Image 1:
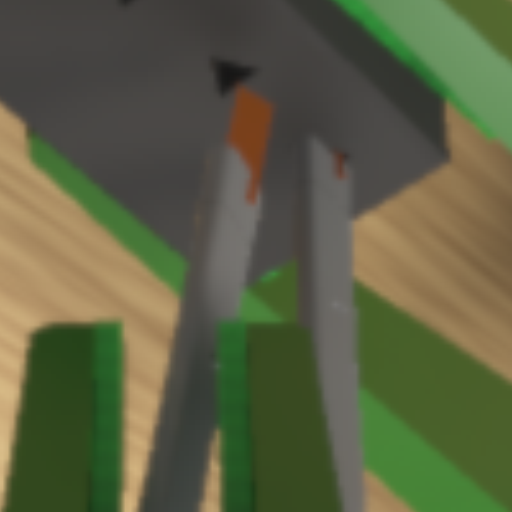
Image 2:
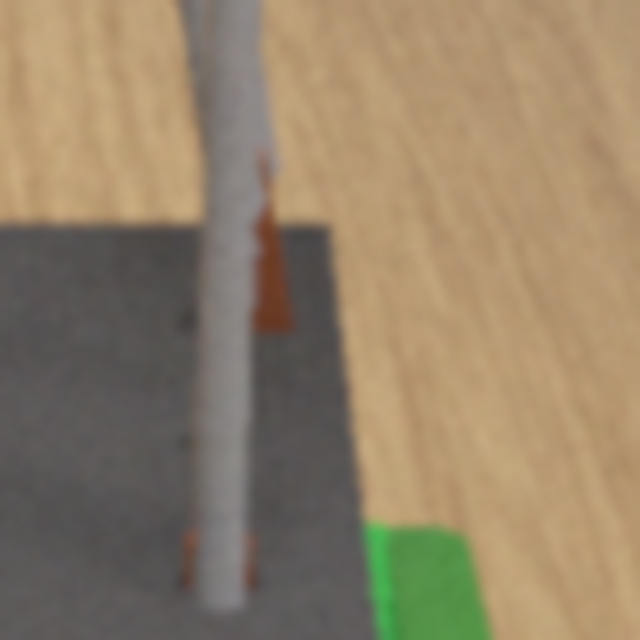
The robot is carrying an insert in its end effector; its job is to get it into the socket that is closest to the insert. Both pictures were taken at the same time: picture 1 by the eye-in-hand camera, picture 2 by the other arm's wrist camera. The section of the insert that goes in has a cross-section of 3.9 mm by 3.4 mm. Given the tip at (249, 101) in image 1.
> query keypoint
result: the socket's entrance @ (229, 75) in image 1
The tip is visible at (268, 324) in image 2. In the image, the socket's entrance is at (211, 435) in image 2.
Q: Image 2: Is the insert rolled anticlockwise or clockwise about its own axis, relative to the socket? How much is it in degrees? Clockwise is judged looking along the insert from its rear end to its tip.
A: Can't tell exactly from this view: somewhere between 21° clockwise and 13° anticlockwise. A closer look or another angle would help.
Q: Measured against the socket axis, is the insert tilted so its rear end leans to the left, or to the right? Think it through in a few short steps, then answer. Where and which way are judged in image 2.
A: Tip at (268, 324)
10 mm back along its center line: (243, 178)
If it were straight, that would be at (273, 176)
The difference has a component of 30.0 px to the left
At about 17.39 px/mm, that's 30.0 / 17.39 = 1.7 mm
Its rear end leans asin(1.7 / 10) = 10° that way, so its tip points to the right
=> Left
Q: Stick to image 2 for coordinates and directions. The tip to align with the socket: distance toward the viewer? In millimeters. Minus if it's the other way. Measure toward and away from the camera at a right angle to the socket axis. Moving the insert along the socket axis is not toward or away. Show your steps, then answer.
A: Image 2: tip at (268, 324), socket at (211, 435)
Image 1: tip at (249, 101), socket at (229, 75)
Let g be the gap along the axis, d the offset away from image 2's camera, and s the offset to the right in image 2
s ≈ 3.2 mm
In image 2 it looks 6.7 mm out along the axis: 0.82 g + 0.57 d - 0.01 s = 6.7
In image 1 it looks 2.3 mm out along the axis: 0.61 g - 0.62 d - 0.49 s = 2.3
Solving: g = 7.5 mm, d = 1.1 mm
=> +1.1
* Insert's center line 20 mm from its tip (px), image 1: (216, 267)
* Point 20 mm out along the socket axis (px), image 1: (227, 218)
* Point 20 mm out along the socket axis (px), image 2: (218, 145)
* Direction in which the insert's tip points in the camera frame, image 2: [0.17, 0.77, 0.62]
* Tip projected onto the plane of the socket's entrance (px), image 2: (264, 426)
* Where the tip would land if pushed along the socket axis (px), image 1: (249, 50)
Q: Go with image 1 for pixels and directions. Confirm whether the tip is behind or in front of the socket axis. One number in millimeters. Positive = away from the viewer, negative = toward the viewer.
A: -2.9
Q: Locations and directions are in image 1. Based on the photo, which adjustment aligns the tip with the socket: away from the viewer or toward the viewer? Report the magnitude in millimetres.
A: 2.9 mm away
